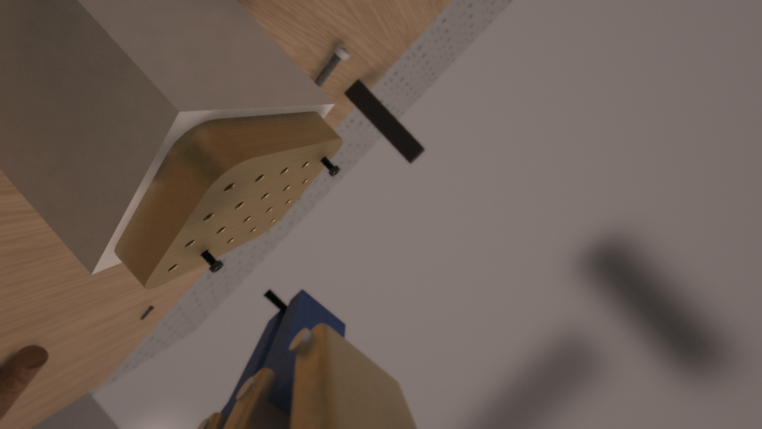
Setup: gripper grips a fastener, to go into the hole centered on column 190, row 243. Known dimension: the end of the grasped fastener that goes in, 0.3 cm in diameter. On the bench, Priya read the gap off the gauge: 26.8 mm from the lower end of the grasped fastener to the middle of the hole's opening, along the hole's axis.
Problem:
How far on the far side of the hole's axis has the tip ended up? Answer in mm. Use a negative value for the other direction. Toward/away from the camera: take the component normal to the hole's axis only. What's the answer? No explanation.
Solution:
-6.7
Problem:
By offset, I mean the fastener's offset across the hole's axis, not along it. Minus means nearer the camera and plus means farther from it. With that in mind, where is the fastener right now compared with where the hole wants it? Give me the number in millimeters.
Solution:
-6.7 mm
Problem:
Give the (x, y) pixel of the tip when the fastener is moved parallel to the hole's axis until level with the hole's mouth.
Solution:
(205, 223)
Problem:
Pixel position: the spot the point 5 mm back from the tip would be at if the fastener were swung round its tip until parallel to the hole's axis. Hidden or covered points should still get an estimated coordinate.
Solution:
(278, 305)
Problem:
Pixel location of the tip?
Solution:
(266, 292)
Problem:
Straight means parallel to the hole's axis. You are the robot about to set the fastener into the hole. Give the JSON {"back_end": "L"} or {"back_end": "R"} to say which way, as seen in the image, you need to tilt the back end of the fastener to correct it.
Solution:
{"back_end": "L"}
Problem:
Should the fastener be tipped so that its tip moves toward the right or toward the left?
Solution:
Its tip should move toward the right.
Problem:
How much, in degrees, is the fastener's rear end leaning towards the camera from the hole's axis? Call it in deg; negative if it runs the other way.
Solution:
-1
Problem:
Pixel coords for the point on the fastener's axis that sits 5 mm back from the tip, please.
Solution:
(279, 304)
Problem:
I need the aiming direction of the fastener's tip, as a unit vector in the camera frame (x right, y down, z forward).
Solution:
[-0.74, -0.68, 0.01]
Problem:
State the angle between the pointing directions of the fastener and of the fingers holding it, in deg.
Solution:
77
